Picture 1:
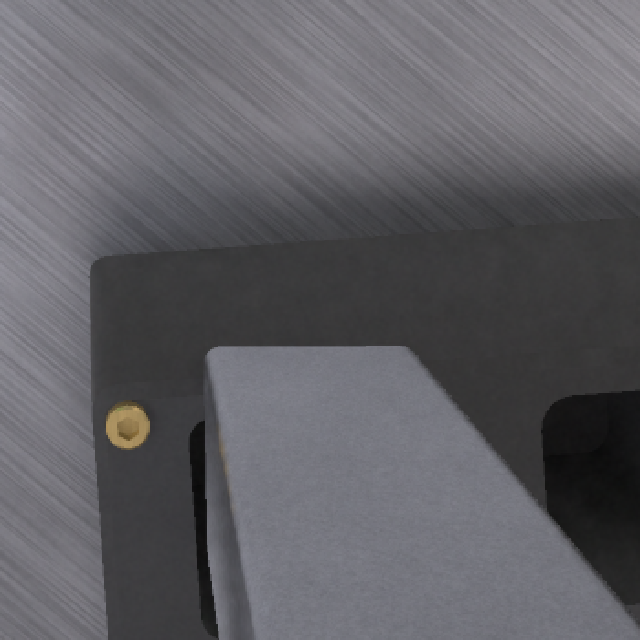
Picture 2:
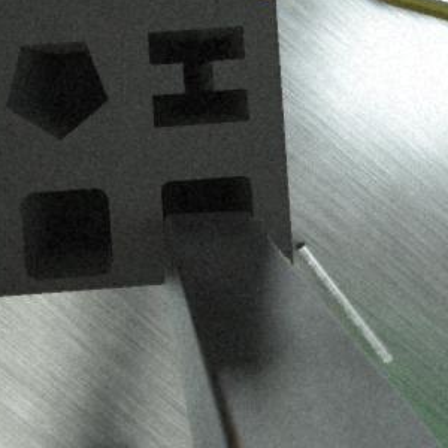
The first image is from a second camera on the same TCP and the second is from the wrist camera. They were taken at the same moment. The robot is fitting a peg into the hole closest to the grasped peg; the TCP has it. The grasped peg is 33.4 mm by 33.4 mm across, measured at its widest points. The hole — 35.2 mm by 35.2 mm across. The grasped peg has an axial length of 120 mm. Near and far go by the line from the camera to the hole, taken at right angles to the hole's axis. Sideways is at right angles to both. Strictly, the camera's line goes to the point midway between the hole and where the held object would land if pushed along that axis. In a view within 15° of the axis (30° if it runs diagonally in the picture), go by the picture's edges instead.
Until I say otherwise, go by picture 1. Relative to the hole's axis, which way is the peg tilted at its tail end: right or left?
left

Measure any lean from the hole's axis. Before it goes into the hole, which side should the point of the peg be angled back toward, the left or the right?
It should be angled back toward the left.

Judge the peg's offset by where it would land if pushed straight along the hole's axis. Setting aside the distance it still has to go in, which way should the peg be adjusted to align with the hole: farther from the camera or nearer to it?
Farther

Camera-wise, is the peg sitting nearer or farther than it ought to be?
nearer

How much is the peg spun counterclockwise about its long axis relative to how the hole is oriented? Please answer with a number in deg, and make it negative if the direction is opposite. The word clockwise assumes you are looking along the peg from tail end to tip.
-3

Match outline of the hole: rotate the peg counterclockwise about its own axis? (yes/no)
yes

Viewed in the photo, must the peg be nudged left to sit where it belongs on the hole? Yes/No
Yes

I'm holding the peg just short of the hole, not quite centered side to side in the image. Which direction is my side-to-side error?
Rightward.

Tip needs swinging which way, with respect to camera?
Toward the camera.

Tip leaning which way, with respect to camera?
Away from the camera.
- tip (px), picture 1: [313, 454]
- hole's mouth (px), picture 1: [306, 522]
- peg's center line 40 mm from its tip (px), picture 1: [367, 591]
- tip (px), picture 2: [207, 255]
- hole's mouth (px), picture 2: [208, 223]
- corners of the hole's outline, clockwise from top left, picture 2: [160, 181], [250, 175], [257, 265], [166, 272]
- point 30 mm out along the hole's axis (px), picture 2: [222, 254]
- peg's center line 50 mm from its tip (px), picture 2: [244, 338]
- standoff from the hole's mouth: 1.8 mm
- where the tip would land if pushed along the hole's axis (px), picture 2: [207, 253]
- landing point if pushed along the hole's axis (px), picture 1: [310, 449]
